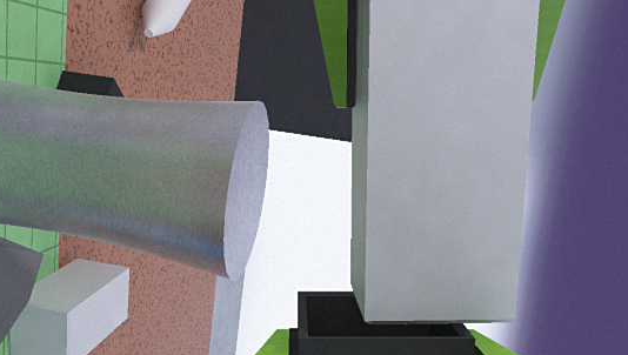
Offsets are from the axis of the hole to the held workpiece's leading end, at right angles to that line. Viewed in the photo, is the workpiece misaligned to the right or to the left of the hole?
Right
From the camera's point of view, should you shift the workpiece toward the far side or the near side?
The near side
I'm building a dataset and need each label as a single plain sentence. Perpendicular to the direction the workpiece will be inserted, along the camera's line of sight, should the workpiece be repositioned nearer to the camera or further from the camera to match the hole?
It should be repositioned nearer to the camera.
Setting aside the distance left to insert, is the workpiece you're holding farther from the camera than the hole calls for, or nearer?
Farther
